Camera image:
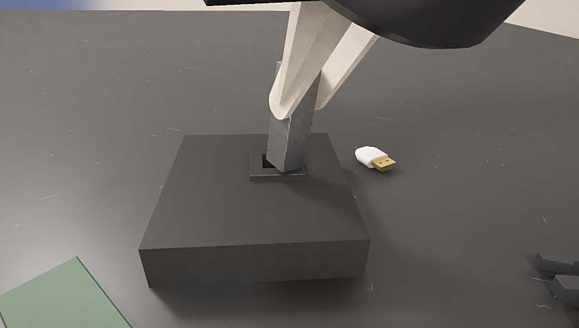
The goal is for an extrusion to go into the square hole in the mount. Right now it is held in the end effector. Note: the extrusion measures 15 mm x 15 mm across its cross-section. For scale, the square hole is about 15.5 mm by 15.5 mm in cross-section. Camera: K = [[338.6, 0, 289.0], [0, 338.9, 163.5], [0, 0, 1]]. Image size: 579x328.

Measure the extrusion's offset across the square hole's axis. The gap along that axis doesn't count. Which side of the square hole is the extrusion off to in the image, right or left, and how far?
Right, 4.8 mm
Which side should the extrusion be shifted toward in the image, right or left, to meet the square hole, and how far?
Left, 4.8 mm
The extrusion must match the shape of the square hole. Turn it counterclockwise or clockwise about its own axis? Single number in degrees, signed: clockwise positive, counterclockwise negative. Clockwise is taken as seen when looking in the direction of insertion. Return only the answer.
32
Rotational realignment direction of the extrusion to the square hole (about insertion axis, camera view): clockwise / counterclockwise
clockwise
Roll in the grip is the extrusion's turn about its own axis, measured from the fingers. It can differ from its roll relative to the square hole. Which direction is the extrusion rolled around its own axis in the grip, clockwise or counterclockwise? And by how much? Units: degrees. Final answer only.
0 degrees
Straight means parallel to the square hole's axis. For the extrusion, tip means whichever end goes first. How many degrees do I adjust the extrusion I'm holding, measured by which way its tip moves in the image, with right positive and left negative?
6°
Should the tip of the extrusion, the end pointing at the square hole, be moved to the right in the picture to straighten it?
Yes
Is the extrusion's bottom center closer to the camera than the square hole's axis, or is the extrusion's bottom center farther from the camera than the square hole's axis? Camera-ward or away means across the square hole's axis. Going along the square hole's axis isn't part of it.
closer
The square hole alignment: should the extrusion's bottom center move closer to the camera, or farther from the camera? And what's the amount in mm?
10.7 mm farther
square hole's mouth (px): [276, 160]
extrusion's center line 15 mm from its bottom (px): [288, 136]
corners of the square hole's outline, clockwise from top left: [262, 154], [289, 153], [291, 167], [262, 168]
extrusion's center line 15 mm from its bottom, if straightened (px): [285, 136]
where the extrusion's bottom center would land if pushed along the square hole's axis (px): [285, 171]
